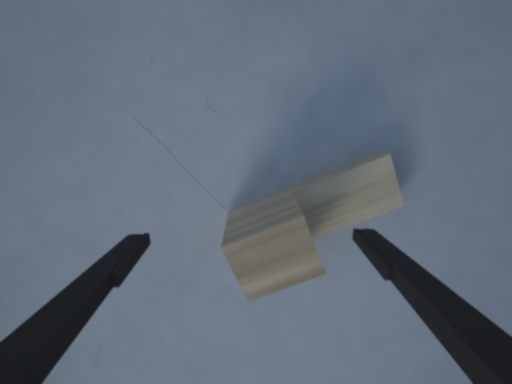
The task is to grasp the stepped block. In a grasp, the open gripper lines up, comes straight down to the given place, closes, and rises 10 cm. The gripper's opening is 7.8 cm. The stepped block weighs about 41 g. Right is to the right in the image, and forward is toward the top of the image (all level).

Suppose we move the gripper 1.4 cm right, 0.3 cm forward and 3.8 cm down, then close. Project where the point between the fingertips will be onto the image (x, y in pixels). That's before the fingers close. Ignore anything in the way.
[278, 196]

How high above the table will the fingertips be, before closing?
1.5 cm

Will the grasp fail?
Yes

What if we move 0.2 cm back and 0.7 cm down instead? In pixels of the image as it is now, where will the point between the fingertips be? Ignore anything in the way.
[251, 232]

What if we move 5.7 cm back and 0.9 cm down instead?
[252, 335]

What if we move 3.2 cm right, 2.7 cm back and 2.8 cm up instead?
[353, 350]
